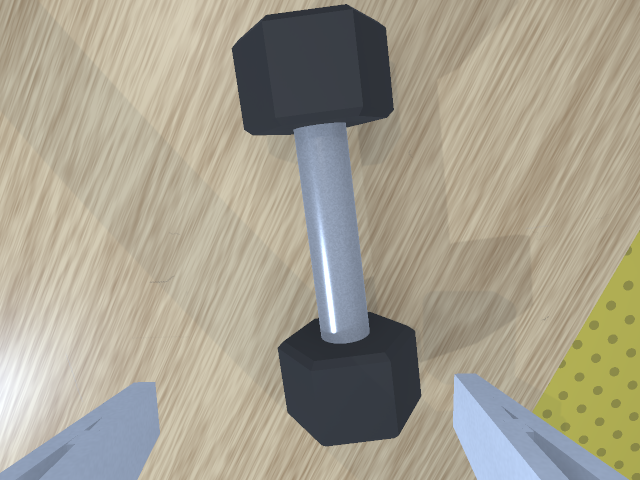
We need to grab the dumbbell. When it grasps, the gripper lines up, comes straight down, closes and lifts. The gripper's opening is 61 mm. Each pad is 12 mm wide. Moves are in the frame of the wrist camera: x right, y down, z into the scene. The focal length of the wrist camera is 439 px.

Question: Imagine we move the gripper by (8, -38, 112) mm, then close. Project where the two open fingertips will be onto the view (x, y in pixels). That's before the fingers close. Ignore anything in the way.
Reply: (264, 232) and (396, 228)

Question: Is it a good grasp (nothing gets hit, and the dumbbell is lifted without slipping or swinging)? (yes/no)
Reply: no

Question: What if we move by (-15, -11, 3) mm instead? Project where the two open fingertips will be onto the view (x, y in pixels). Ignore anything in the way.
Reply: (91, 348) and (378, 341)

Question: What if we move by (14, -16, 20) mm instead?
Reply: (244, 314) and (486, 308)

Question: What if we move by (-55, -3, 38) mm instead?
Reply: (19, 348) and (227, 342)

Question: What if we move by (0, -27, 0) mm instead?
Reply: (157, 276) and (453, 269)

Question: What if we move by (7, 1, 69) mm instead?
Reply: (248, 338) and (416, 333)

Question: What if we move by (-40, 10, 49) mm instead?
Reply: (86, 380) and (279, 375)

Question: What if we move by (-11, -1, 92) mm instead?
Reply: (212, 320) and (358, 316)
